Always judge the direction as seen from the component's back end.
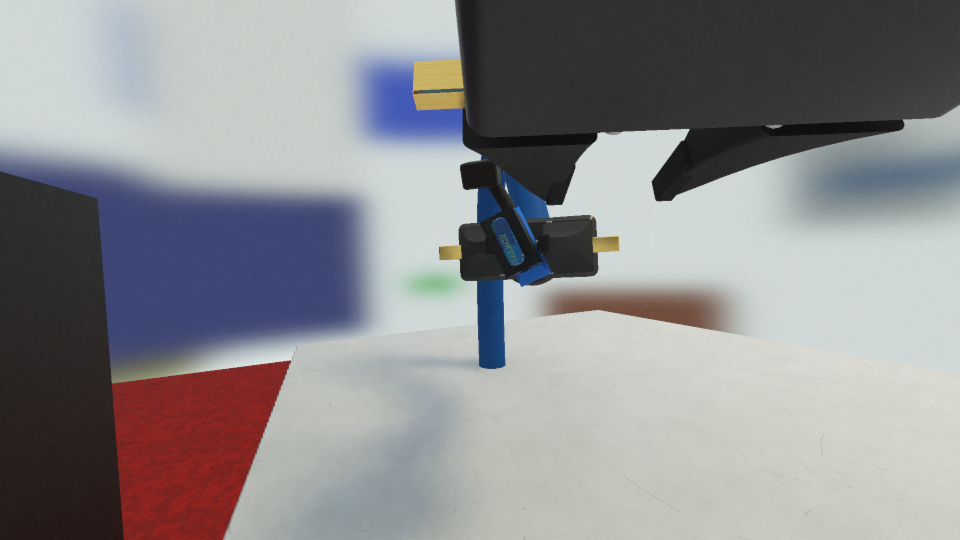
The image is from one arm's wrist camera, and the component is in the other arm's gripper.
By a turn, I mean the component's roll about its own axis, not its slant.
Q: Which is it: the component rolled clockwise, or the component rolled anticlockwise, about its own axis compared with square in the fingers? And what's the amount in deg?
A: Clockwise, 23.5 degrees
